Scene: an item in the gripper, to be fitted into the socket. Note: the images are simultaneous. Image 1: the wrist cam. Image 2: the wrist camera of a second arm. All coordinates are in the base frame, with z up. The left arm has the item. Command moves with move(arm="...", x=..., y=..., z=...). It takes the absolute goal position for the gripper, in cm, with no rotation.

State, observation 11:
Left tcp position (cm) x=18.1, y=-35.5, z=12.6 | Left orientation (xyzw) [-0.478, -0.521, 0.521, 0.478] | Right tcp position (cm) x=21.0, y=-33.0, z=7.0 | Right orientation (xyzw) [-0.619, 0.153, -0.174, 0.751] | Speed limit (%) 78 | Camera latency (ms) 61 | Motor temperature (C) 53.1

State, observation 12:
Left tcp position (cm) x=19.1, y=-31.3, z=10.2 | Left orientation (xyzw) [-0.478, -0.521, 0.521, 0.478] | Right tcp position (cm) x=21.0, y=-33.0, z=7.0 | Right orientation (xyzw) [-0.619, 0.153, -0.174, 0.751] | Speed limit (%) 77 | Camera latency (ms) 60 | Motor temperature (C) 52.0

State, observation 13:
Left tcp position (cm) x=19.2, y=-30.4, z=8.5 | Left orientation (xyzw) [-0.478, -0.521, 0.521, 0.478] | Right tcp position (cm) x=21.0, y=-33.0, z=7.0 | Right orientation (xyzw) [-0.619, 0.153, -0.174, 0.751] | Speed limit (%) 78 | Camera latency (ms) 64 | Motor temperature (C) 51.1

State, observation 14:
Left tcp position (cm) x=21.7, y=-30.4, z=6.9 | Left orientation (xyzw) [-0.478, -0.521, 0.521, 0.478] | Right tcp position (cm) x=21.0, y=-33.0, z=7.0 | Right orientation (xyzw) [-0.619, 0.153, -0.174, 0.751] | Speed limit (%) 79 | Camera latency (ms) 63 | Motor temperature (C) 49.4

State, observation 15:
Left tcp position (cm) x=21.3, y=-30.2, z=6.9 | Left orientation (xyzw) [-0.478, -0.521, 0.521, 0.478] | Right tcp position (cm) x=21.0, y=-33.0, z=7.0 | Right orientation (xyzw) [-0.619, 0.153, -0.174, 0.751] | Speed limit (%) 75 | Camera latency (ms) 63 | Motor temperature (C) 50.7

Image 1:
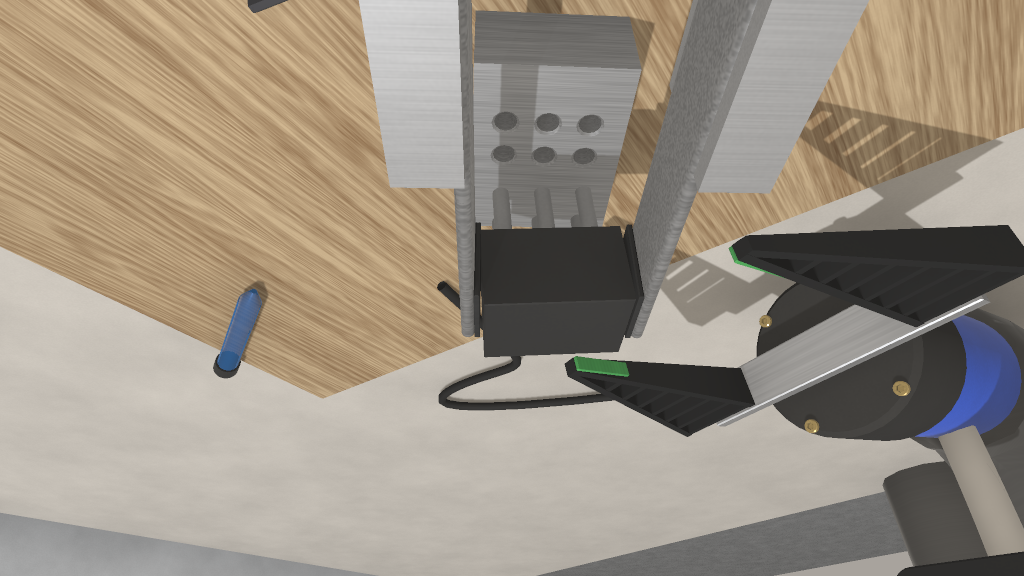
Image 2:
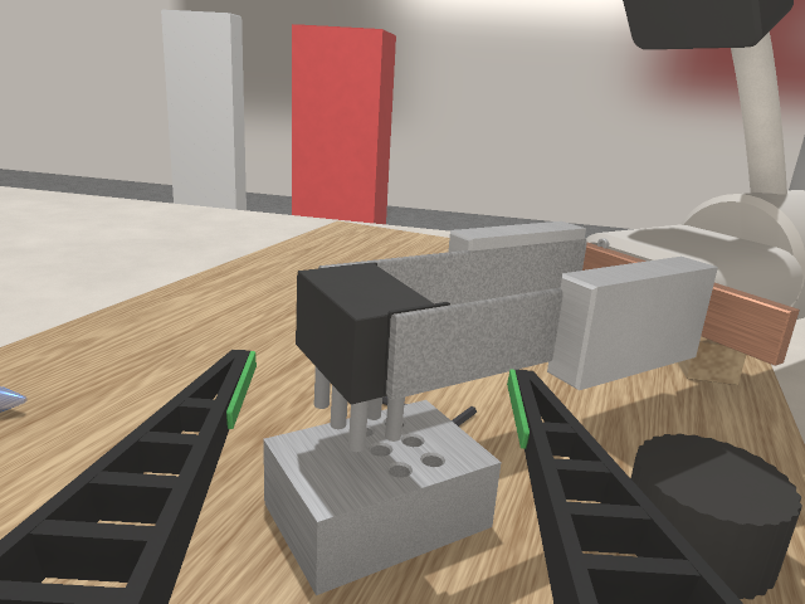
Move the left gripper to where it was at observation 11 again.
move(arm="left", x=18.1, y=-35.5, z=12.6)
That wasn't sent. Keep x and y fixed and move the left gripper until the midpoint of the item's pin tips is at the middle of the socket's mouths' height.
move(arm="left", x=21.3, y=-30.2, z=5.7)
